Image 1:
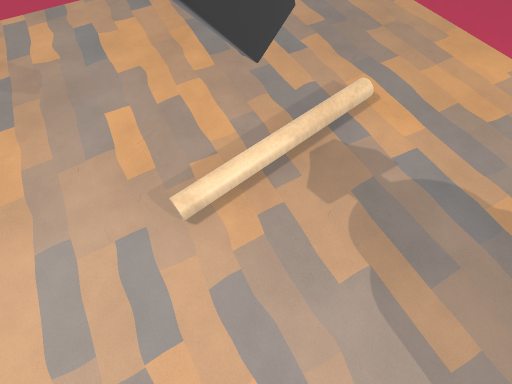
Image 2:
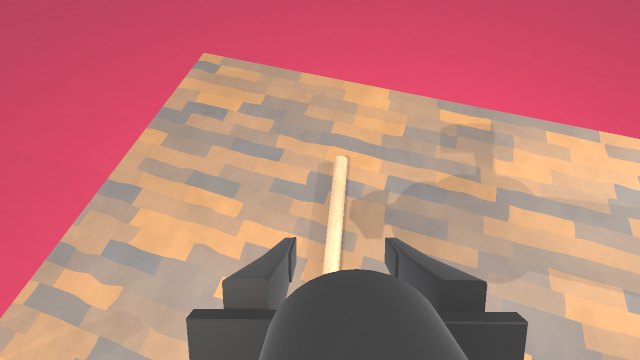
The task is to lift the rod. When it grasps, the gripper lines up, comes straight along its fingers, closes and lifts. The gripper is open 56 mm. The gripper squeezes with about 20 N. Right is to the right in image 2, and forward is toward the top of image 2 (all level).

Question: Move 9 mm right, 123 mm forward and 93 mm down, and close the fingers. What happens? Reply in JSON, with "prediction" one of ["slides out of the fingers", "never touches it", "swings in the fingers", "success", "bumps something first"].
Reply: {"prediction": "never touches it"}

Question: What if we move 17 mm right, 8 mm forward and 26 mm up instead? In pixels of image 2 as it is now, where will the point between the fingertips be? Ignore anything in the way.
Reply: [372, 225]

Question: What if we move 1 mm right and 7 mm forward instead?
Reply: [341, 238]

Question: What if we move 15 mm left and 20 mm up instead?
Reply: [316, 242]
